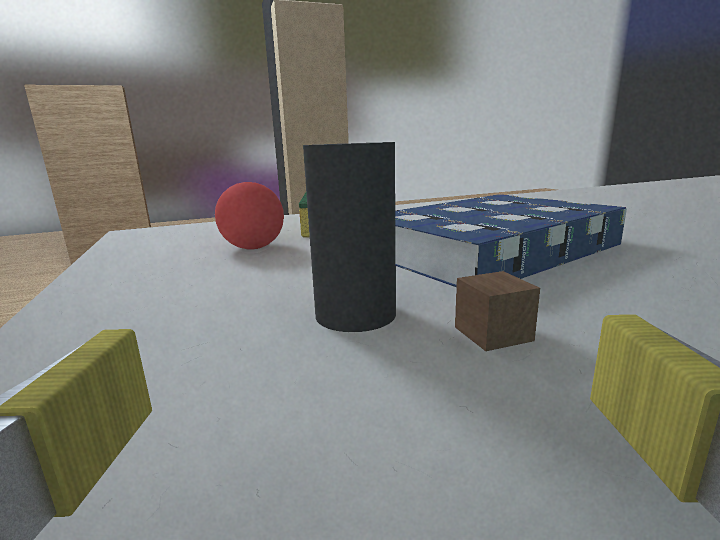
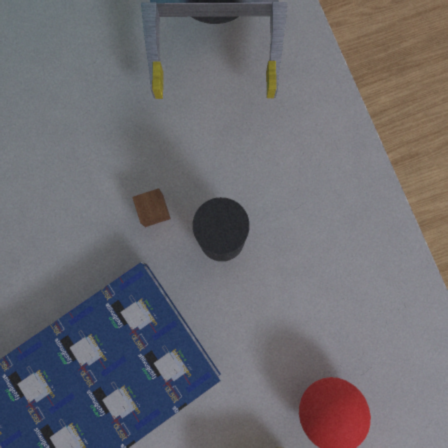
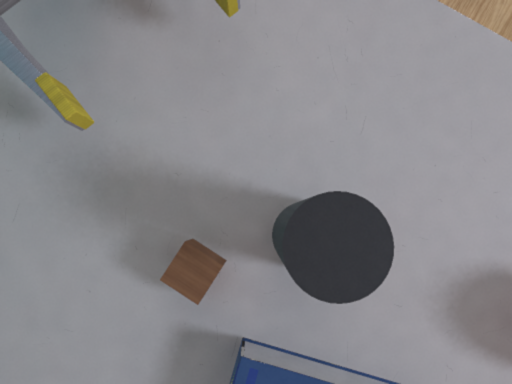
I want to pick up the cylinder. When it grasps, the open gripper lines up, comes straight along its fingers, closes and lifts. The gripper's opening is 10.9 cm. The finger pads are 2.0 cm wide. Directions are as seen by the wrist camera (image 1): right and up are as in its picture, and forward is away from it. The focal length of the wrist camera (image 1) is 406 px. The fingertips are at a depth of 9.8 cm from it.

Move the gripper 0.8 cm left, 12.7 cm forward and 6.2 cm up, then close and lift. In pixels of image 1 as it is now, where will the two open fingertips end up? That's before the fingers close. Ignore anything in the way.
(251, 203) and (448, 197)

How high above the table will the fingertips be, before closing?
7.1 cm

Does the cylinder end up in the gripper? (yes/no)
yes

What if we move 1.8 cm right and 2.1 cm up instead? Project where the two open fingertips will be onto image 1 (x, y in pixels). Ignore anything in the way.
(218, 287) and (669, 273)
